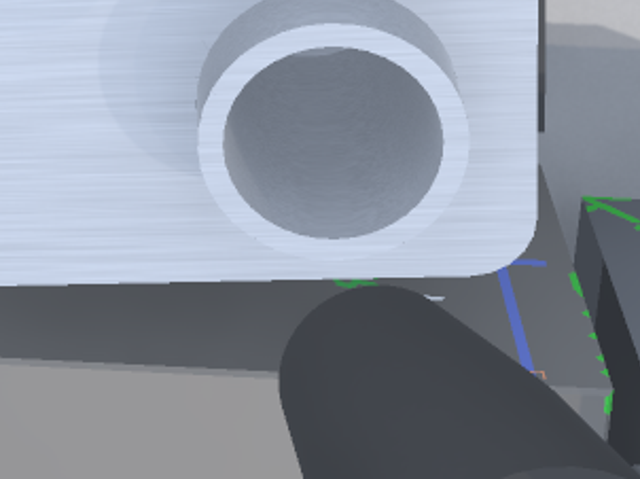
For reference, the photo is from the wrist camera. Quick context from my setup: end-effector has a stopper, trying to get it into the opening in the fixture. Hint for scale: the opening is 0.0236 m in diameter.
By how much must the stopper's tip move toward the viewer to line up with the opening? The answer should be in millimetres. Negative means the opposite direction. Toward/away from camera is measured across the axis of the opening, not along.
+3.0

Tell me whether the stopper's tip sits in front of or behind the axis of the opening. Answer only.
behind

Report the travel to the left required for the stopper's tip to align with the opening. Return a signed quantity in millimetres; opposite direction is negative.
+0.8

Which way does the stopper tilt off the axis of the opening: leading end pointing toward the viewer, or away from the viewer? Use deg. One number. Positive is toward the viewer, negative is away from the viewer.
-10

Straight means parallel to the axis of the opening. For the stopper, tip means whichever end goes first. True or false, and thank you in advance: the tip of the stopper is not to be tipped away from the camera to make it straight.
True
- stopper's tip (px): [374, 377]
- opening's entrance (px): [332, 144]
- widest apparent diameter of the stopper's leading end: 194 px
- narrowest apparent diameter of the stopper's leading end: 180 px
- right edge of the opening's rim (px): [442, 131]
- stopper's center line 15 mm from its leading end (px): [423, 446]
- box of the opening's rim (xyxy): [223, 47, 442, 238]
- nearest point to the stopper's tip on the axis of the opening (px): [361, 350]
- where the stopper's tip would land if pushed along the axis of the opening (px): [343, 168]
